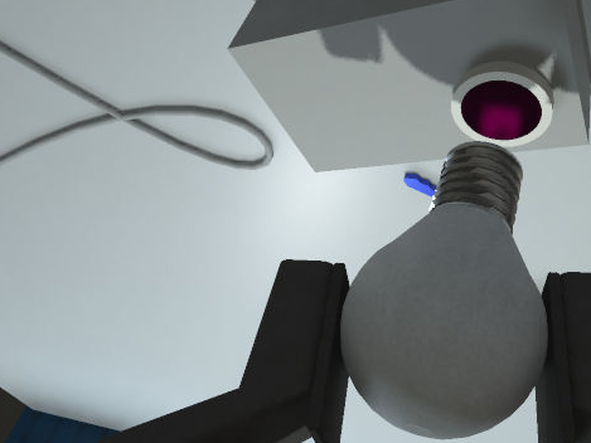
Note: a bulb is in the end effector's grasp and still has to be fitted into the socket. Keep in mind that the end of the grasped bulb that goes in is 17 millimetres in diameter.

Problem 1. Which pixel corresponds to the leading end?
(483, 167)

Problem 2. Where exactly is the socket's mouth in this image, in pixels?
(500, 111)

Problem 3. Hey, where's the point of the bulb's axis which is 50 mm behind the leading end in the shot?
(426, 396)

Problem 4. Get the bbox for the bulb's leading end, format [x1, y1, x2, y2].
[448, 141, 520, 191]

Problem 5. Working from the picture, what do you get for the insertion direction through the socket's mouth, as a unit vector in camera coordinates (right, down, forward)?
[0.20, -0.80, 0.57]

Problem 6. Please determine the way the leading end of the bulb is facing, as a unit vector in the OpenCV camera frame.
[0.26, -0.78, 0.56]

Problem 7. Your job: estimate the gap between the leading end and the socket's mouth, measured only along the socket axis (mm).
17.1 mm

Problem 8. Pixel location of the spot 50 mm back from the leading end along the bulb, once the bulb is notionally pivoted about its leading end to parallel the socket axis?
(443, 401)

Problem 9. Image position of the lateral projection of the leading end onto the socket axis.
(491, 168)

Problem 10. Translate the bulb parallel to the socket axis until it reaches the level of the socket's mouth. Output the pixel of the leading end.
(493, 110)

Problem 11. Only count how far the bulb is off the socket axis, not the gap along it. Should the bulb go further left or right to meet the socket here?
right

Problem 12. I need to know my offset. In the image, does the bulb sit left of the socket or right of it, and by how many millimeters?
Left of it, 1.6 mm

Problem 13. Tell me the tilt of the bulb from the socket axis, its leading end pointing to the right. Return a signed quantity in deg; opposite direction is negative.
3
